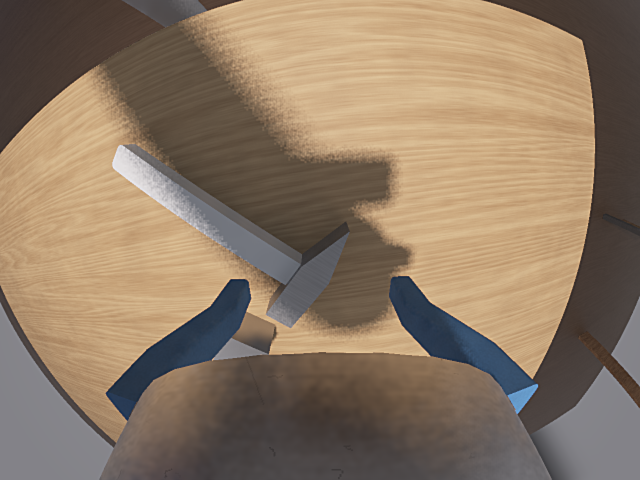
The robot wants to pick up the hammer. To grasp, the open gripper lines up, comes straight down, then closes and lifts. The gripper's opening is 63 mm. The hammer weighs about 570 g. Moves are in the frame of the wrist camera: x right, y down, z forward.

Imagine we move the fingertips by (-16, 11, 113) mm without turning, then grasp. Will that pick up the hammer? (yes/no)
yes

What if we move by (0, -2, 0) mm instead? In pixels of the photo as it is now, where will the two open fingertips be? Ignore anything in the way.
(250, 286) and (389, 283)

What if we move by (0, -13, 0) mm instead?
(249, 261) and (390, 258)

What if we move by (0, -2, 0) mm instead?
(250, 286) and (389, 283)

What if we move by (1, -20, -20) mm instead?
(238, 246) and (407, 243)
